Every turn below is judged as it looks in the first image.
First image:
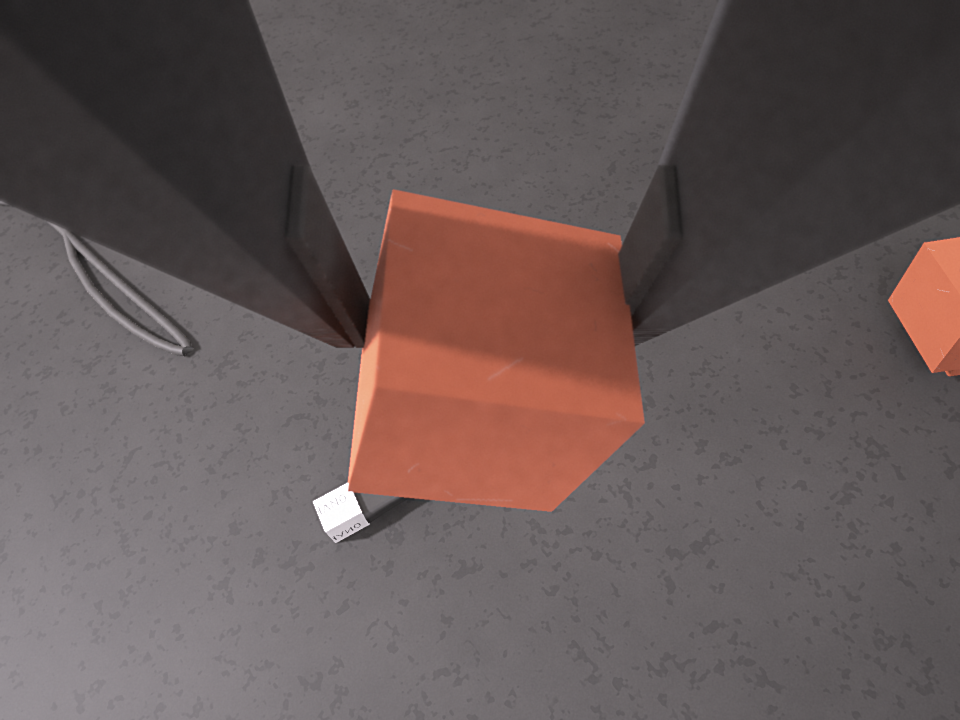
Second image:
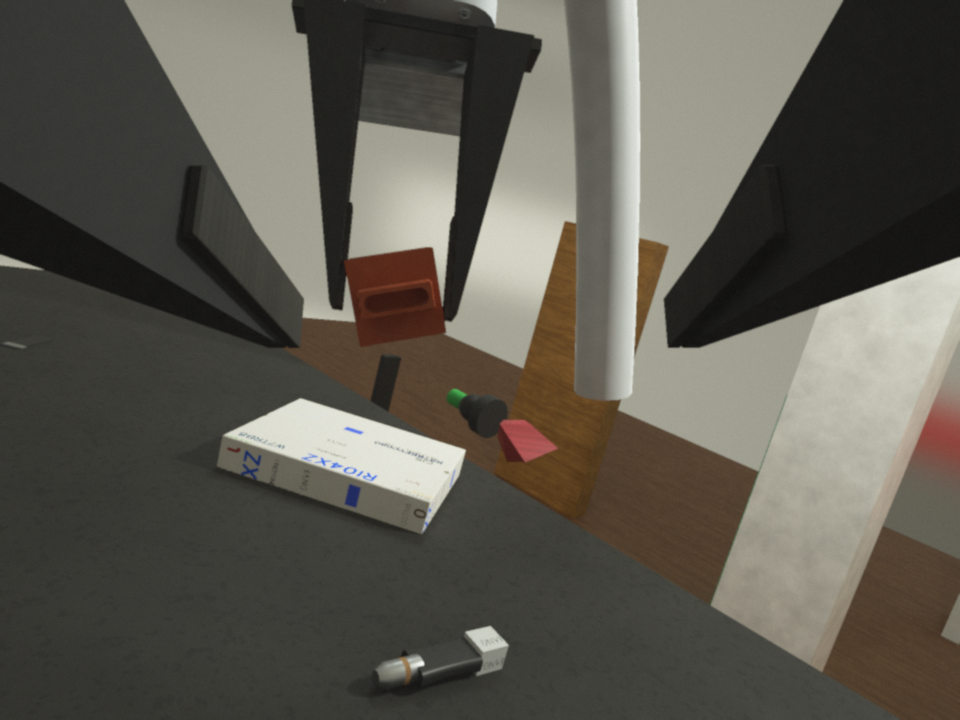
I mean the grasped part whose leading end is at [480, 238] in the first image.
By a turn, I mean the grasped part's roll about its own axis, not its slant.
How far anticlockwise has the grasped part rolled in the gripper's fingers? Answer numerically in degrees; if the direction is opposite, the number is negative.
-15.3

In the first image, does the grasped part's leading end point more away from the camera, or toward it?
Away

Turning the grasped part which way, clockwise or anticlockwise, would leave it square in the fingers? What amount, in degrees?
Anticlockwise, 15.3°
